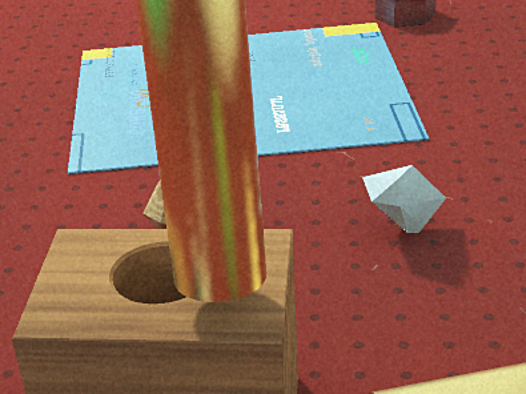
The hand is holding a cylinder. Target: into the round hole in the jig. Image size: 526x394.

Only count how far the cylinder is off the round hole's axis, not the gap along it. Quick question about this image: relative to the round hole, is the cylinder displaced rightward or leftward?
It's displaced rightward.

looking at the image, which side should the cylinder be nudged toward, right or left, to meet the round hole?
left

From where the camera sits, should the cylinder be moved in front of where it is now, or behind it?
behind

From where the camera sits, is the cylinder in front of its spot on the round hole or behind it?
in front

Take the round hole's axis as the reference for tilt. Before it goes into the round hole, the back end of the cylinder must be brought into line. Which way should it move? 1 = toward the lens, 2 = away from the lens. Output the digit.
1

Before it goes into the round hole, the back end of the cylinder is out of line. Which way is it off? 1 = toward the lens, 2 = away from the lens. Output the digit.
2
